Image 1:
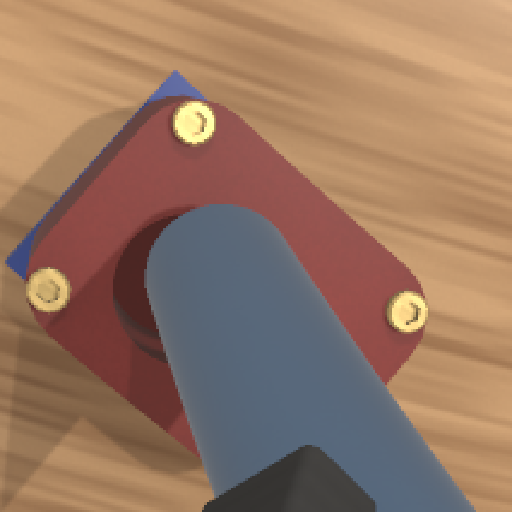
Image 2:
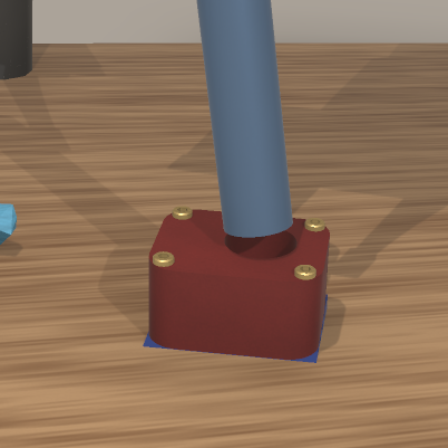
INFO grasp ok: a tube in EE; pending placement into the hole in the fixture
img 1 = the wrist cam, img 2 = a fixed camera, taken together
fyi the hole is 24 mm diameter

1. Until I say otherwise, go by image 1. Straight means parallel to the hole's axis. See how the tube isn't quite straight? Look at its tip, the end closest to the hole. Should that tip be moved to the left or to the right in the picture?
Right
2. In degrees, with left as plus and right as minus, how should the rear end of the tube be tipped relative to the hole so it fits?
+2°
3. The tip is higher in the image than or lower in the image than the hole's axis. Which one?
higher
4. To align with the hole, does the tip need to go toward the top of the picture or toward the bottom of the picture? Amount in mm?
3.6 mm down
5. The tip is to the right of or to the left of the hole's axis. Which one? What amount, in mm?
3.8 mm right
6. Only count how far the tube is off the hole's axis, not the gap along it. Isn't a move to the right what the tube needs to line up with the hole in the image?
No
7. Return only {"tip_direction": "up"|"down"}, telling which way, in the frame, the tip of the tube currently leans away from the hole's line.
{"tip_direction": "up"}
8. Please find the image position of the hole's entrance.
[189, 291]
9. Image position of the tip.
[220, 276]
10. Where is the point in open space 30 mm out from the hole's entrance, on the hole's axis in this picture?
[212, 329]
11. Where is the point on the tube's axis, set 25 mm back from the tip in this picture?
[251, 341]
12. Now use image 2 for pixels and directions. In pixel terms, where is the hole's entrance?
[260, 241]
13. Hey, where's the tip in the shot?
[258, 225]
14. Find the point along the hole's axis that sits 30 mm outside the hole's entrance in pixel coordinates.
[264, 157]
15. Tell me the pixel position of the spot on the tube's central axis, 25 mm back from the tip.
[250, 150]
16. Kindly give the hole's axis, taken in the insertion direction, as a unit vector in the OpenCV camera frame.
[-0.06, 0.88, 0.47]
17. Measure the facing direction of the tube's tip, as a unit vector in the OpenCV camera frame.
[0.09, 0.93, 0.35]
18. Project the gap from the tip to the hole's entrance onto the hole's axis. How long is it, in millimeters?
8.5 mm
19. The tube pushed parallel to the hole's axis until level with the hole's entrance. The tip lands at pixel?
[257, 248]
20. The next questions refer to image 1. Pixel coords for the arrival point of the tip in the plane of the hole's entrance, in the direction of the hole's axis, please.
[213, 267]
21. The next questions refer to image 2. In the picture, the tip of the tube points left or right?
right
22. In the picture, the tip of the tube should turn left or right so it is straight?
left
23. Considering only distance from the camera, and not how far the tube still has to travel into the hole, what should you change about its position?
Move it farther from the camera
